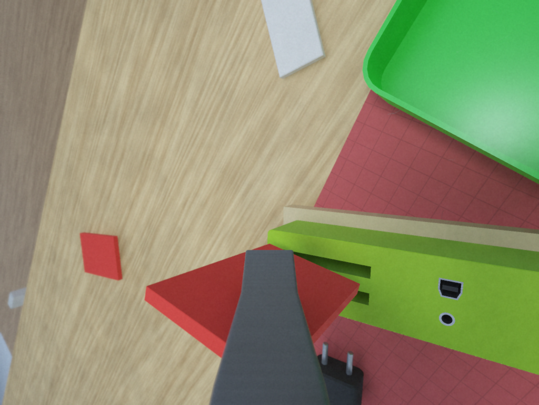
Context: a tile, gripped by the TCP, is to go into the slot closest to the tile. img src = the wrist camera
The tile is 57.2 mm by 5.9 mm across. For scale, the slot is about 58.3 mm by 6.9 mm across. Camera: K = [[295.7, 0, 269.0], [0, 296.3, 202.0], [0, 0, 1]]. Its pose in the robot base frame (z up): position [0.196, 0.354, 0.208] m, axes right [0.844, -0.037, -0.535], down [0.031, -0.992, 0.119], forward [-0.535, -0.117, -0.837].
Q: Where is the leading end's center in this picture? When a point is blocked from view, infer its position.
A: (309, 266)
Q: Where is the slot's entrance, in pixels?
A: (320, 262)
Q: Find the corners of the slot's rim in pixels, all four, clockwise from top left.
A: (277, 248), (371, 266), (370, 278), (277, 258)
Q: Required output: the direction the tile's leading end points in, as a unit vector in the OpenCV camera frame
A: [0.53, -0.07, 0.84]
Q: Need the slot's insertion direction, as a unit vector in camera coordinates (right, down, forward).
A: [0.53, -0.12, 0.84]
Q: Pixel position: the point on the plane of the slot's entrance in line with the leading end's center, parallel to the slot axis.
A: (316, 261)
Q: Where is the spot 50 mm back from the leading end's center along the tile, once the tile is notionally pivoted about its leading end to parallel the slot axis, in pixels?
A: (260, 301)
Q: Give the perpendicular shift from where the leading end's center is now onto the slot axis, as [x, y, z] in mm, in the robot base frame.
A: [2.1, -0.1, 0.0]
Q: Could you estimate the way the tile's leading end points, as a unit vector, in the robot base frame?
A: [0.00, -0.05, -1.00]
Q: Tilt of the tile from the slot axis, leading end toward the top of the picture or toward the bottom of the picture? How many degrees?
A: down, 3 deg
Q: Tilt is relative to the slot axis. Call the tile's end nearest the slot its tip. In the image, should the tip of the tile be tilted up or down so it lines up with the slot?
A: up
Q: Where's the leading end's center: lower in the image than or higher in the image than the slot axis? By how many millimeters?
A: 0.0 mm
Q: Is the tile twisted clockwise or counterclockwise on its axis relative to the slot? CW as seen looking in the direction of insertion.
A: clockwise
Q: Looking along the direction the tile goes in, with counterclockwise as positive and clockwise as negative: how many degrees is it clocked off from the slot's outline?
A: -12°
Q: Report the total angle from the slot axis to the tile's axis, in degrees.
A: 3 deg
